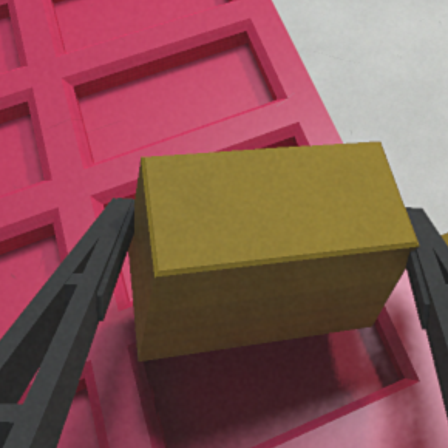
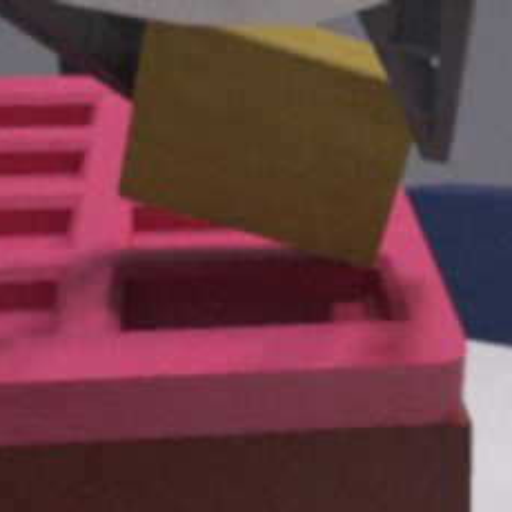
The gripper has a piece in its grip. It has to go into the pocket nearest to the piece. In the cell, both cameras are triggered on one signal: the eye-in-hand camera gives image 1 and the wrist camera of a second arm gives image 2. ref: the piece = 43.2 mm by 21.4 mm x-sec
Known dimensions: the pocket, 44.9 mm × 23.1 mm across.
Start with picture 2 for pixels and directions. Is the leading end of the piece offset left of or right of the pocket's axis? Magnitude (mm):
0.0 mm
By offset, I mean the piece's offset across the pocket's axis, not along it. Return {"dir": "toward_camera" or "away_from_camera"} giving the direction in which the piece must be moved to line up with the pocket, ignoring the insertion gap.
{"dir": "toward_camera"}
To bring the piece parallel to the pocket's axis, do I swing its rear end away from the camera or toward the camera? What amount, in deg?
Toward, 1°
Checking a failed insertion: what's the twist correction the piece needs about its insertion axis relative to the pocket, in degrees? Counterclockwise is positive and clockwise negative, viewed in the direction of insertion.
9°
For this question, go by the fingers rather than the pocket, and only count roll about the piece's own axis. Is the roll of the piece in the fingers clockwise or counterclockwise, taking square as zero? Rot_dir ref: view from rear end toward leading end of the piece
Counterclockwise
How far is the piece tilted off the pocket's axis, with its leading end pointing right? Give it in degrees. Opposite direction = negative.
-15
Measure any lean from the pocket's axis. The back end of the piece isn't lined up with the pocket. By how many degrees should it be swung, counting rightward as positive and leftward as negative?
-15°
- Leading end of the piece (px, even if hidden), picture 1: [248, 289]
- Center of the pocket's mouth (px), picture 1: [270, 363]
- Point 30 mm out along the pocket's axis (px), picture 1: [260, 303]
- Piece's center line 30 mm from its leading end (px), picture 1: [280, 200]
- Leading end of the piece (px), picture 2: [253, 214]
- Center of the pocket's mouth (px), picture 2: [256, 290]
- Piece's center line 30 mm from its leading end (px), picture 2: [296, 35]
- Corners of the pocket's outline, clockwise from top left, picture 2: [123, 267], [380, 258], [398, 315], [117, 327]
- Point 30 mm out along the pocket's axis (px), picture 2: [248, 108]
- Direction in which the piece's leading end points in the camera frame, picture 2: [-0.29, 0.80, 0.52]
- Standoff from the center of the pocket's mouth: 8.9 mm
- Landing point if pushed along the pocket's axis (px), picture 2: [255, 263]
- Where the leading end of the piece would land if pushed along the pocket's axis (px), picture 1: [252, 306]
